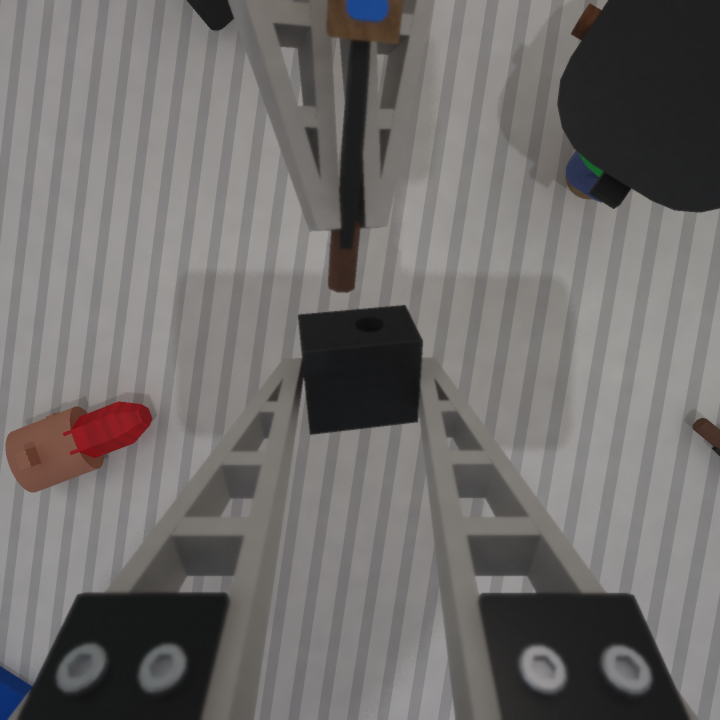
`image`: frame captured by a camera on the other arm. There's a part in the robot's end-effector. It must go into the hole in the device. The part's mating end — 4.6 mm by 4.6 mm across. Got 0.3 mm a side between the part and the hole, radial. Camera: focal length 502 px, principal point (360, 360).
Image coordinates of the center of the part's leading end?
(341, 286)
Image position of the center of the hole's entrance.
(369, 324)
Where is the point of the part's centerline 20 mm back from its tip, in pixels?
(350, 168)
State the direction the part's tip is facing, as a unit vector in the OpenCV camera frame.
[-0.09, 0.81, 0.58]
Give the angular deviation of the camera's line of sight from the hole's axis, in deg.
59.8
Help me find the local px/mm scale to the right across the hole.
5.4
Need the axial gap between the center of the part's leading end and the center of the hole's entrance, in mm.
8
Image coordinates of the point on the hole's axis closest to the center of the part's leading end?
(369, 285)
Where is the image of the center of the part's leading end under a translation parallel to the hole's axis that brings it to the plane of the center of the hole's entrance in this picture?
(342, 325)
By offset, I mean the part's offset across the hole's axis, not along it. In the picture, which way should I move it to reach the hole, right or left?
right
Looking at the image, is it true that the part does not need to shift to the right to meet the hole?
No
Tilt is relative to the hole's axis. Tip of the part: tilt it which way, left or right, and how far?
6.2° to the right
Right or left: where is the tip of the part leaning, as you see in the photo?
left
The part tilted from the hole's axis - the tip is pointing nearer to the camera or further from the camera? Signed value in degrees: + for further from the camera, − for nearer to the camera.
1.5
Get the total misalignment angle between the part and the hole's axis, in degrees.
6.4
